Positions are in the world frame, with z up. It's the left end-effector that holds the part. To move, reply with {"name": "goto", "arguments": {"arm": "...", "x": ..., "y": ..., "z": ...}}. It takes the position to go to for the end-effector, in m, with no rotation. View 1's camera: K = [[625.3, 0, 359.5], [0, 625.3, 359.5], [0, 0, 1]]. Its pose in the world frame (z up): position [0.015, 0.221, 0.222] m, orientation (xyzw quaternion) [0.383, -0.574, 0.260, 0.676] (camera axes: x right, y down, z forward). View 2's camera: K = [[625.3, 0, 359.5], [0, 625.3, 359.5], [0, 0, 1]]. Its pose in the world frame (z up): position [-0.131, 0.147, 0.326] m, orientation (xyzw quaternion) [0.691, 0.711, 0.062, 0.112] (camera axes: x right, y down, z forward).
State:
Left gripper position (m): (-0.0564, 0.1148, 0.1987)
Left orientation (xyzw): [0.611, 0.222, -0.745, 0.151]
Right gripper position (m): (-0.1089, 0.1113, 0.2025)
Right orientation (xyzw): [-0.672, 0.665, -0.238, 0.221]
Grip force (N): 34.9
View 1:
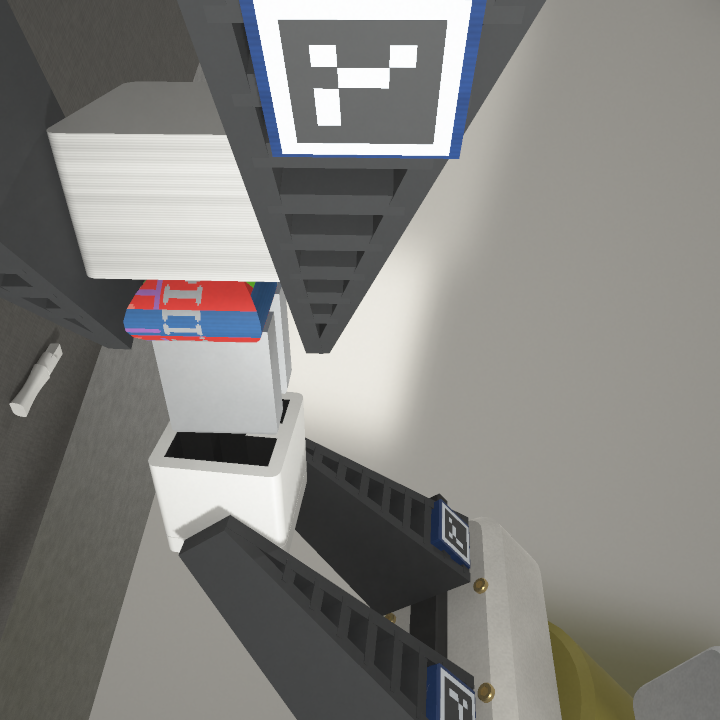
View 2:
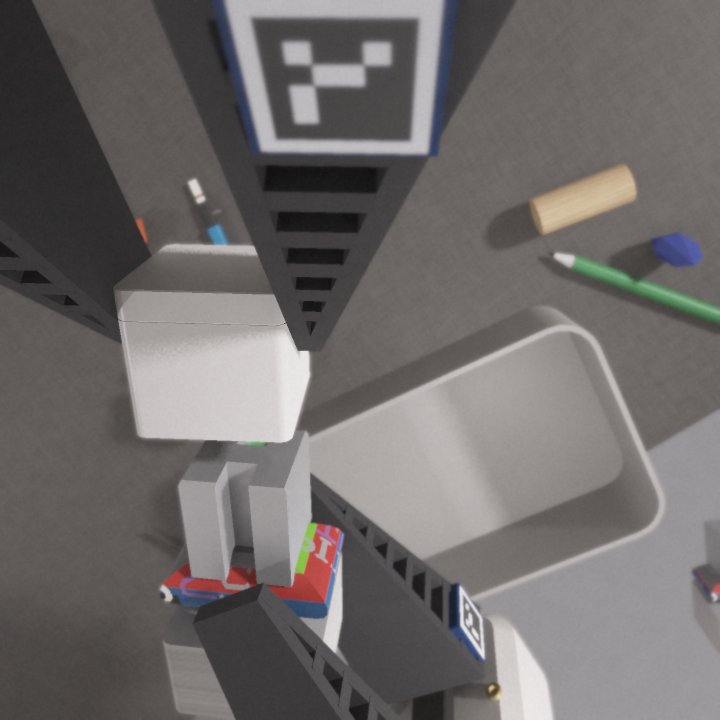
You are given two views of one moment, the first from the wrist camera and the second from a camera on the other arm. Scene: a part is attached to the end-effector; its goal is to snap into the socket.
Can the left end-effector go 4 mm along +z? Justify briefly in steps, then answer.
Now at (-0.0564, 0.1148, 0.1987)
Move by (0.0000, 0.0000, 0.0040)
x: -0.0564 + 0.0000 = -0.0564
y: 0.1148 + 0.0000 = 0.1148
z: 0.1987 + 0.0040 = 0.2027
So: {"name": "goto", "arguments": {"arm": "left", "x": -0.0564, "y": 0.1148, "z": 0.2027}}

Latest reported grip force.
34.9 N

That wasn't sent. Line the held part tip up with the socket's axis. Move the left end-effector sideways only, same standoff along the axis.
{"name": "goto", "arguments": {"arm": "left", "x": -0.0570, "y": 0.1113, "z": 0.1954}}
